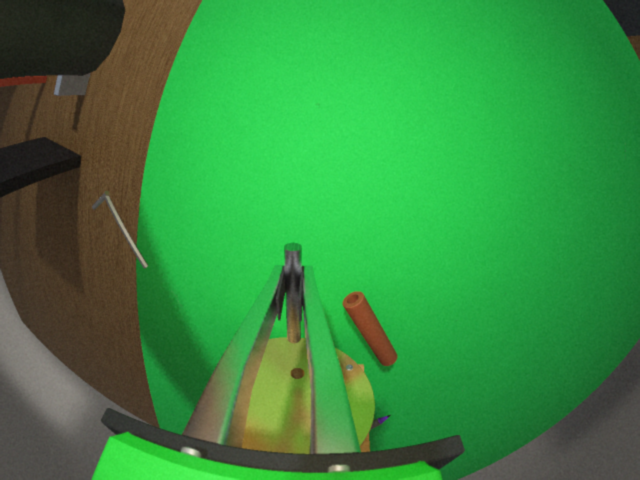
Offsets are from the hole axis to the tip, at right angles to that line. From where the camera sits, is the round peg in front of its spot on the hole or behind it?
behind

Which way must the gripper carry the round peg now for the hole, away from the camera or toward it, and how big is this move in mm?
Toward the camera, 4.2 mm.

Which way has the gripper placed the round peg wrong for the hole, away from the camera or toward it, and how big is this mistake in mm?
Away from the camera, 4.2 mm.
